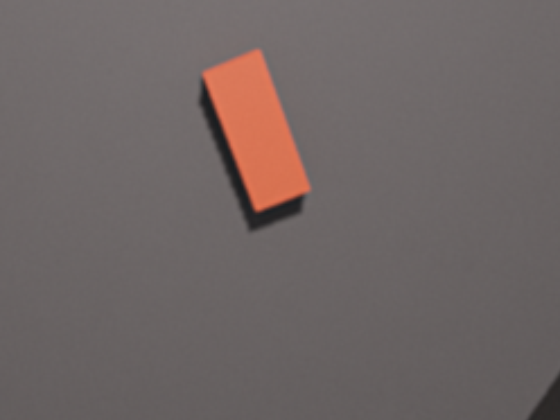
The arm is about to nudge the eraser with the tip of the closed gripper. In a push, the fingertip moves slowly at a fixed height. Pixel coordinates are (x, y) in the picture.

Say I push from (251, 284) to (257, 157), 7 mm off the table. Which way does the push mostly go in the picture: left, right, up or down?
up

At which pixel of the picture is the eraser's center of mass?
(256, 131)

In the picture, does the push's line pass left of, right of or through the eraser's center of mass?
Through it

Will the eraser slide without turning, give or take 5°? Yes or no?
Yes
